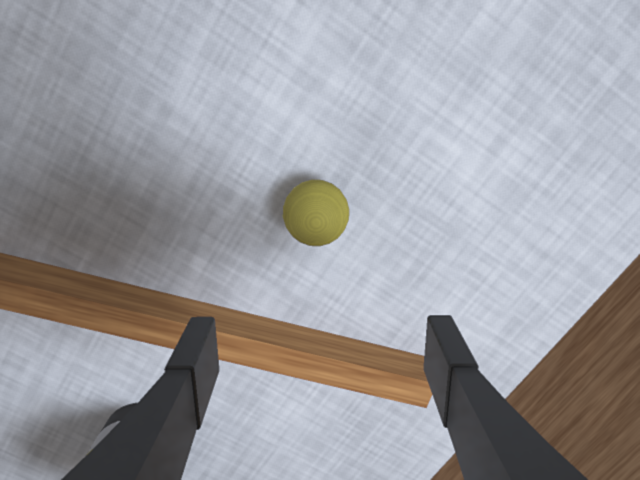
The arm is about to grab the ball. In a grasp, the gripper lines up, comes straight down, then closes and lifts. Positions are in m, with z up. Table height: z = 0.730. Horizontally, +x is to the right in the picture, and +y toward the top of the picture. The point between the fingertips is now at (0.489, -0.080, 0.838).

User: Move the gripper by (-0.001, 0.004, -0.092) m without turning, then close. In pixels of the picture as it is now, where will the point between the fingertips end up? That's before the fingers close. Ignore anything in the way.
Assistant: (317, 236)

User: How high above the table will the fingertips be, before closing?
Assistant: 0.016 m

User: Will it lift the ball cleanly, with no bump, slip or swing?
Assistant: Yes

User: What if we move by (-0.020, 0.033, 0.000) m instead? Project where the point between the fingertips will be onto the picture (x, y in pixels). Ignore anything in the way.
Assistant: (253, 244)
